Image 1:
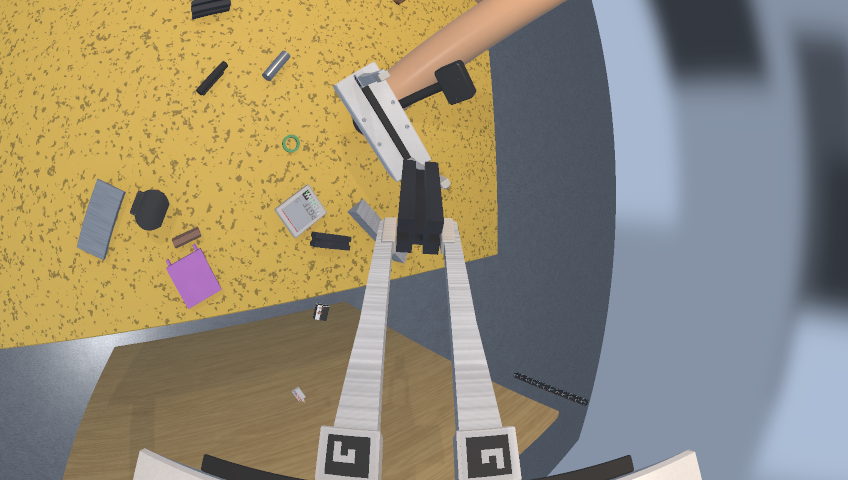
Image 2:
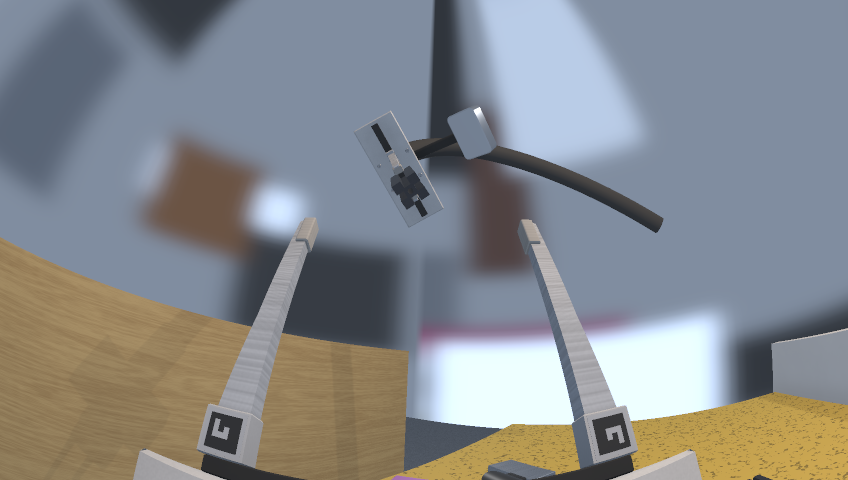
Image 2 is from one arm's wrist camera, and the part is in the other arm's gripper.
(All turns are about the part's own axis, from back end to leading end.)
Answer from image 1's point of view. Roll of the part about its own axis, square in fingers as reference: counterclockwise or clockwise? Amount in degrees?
Clockwise, 5 deg

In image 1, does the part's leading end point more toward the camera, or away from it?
Away

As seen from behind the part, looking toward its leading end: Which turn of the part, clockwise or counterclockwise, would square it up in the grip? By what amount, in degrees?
Counterclockwise, 5 deg
